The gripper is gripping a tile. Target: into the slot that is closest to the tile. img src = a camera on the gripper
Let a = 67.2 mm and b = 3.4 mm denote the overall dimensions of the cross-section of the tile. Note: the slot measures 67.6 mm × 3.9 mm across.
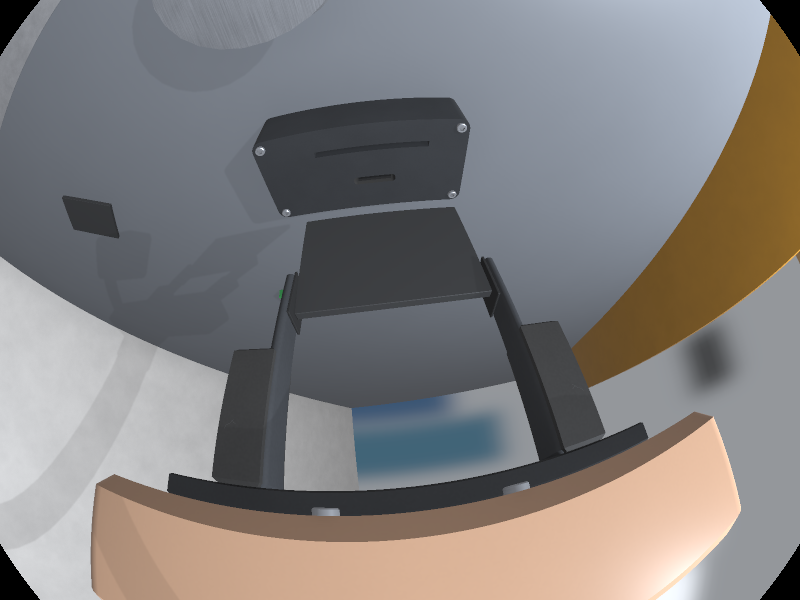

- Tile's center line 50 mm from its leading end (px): (395, 304)
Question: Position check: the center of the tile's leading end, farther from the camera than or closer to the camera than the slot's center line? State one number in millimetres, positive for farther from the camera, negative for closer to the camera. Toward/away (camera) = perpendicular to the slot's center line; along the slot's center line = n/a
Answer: -0.1
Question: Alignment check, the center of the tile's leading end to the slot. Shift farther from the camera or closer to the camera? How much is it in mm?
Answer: Farther, 0.1 mm
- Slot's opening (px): (371, 147)
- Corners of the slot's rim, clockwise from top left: (313, 152), (429, 140), (429, 146), (315, 158)
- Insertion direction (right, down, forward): [-0.11, -0.88, 0.46]
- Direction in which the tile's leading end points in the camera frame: [-0.13, -0.79, 0.60]
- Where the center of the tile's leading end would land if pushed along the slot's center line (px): (374, 147)
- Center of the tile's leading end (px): (381, 215)
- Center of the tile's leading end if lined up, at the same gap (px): (377, 215)
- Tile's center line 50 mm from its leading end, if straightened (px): (392, 317)
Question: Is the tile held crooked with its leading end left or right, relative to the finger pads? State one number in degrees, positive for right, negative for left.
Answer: -2
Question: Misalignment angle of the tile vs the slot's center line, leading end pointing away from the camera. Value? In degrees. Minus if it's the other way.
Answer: 10
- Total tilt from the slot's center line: 10°
